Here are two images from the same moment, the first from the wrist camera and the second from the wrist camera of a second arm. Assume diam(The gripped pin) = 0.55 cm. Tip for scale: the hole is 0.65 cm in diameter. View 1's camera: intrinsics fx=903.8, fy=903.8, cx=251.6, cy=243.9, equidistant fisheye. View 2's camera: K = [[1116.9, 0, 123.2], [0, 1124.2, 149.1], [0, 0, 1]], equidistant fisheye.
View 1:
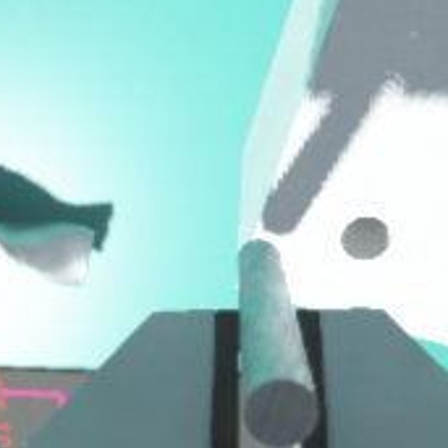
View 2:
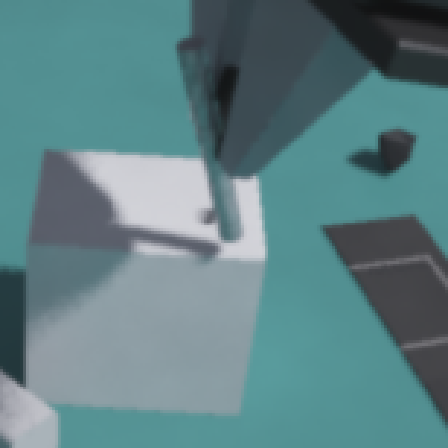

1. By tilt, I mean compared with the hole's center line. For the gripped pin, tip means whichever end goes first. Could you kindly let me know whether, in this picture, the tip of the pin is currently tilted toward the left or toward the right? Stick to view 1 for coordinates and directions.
The tip is tilted toward the left.
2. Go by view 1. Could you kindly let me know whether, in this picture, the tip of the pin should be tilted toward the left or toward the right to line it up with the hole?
The tip should be tilted toward the right.
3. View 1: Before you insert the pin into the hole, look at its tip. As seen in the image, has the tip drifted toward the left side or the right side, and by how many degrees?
The left side, 4 degrees
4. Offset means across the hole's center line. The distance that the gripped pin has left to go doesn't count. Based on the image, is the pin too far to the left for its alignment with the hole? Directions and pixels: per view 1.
Yes
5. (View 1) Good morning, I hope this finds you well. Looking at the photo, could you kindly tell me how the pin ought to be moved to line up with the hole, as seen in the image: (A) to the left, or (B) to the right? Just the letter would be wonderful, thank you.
B
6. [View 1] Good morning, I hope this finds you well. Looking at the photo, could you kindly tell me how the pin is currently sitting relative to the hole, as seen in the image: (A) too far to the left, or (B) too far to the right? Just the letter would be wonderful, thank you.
A
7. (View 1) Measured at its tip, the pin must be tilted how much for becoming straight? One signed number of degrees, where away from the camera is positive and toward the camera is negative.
-15°
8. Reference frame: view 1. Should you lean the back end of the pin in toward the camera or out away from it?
away
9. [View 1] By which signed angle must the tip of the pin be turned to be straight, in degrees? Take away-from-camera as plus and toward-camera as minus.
-15°
